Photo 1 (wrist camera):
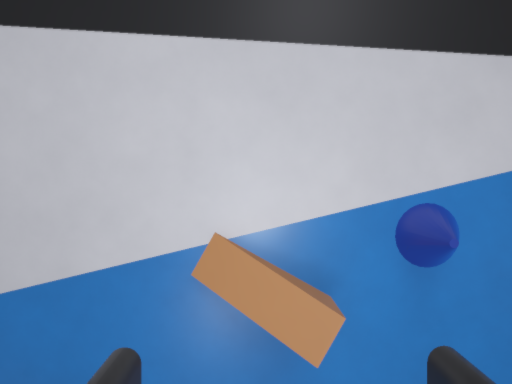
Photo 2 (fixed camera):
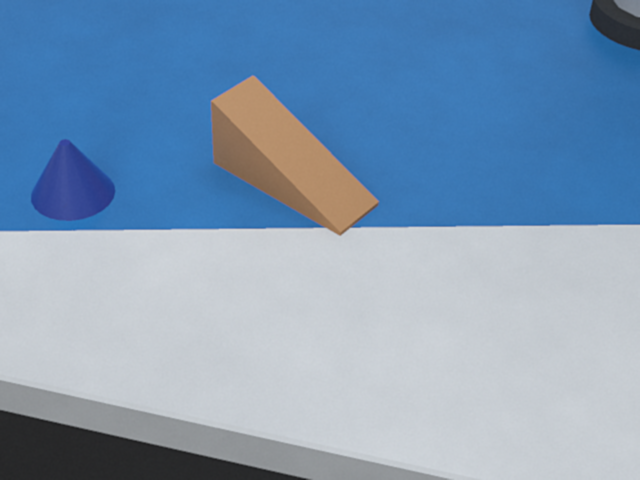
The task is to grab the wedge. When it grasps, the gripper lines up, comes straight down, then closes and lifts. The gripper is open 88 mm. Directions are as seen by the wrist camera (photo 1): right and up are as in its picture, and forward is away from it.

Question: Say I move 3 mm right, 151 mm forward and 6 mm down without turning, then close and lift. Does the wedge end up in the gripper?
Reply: No.
